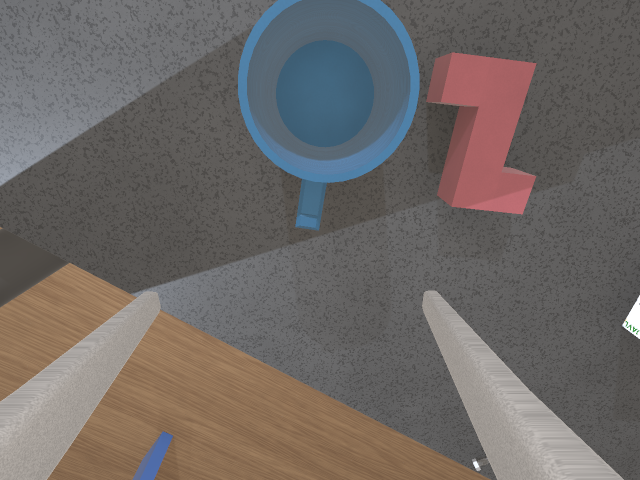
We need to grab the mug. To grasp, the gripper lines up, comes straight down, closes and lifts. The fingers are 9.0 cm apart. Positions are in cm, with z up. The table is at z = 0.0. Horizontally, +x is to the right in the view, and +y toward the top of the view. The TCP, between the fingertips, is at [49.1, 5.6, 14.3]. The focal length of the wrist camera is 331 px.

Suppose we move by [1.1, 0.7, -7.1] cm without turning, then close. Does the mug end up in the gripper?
Yes

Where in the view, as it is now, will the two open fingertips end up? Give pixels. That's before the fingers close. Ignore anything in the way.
[237, 214] and [406, 214]

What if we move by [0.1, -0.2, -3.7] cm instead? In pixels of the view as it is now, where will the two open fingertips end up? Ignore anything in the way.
[200, 259] and [401, 259]

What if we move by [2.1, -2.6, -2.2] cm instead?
[242, 323] and [451, 322]

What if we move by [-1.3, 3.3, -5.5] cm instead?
[171, 171] and [369, 170]

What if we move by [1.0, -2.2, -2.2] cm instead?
[214, 314] and [424, 314]
